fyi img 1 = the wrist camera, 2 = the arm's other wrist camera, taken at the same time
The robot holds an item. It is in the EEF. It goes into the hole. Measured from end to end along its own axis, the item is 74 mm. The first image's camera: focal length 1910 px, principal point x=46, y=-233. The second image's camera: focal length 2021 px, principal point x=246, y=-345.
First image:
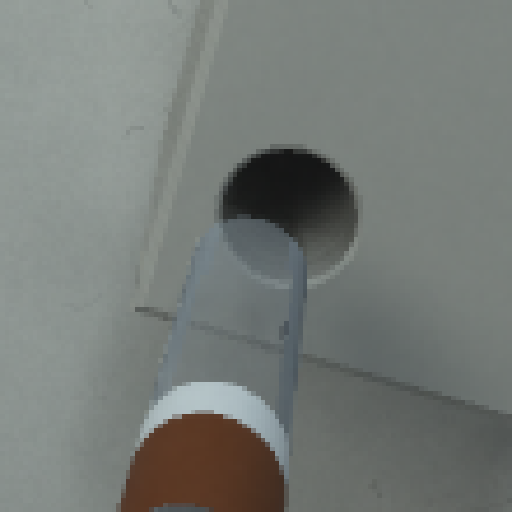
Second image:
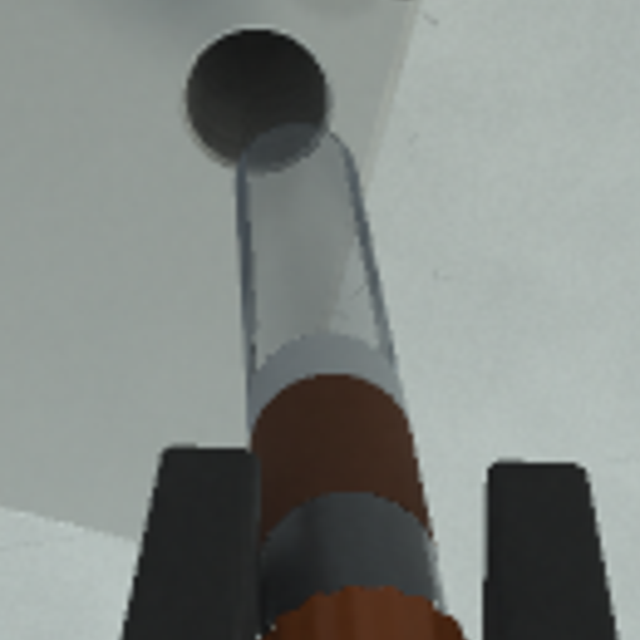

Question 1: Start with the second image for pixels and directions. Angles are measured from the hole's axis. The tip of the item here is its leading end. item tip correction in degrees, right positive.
3

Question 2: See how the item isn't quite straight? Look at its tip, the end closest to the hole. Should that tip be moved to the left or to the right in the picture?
Right

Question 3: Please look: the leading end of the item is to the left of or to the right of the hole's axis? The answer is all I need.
right

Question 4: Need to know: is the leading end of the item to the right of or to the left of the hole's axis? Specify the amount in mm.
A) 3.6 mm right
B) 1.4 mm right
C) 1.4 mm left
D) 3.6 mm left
A

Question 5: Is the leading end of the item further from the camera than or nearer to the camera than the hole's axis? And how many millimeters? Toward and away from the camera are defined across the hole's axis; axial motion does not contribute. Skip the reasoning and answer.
further, 0.6 mm
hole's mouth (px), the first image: x=289, y=217
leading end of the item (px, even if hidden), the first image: x=249, y=270
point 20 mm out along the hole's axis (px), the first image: x=291, y=297
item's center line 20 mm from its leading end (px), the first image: x=231, y=360
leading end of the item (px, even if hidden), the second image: x=295, y=177
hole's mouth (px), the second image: x=256, y=99
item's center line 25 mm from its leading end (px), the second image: x=314, y=322
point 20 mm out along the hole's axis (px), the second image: x=251, y=187
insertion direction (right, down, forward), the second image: [0.03, -0.14, 0.99]
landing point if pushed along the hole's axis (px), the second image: x=296, y=107
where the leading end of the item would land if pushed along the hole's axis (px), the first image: x=251, y=209

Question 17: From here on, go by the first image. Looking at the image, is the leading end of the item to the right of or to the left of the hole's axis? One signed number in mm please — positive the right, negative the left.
-3.6

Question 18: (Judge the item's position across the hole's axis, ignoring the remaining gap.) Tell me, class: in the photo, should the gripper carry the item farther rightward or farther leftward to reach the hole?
It should carry it farther rightward.
